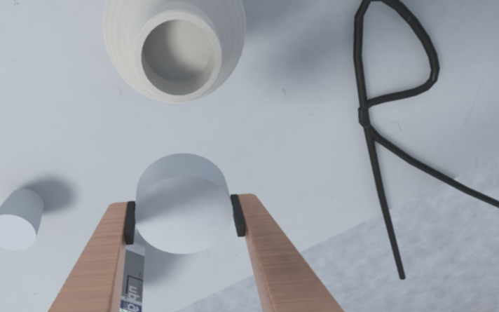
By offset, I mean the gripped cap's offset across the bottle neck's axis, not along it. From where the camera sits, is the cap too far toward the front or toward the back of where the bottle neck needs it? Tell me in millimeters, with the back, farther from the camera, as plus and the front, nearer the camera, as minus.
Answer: +44 mm
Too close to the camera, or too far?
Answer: Too far.
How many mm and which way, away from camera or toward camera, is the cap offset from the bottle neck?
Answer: 44 mm away from the camera.
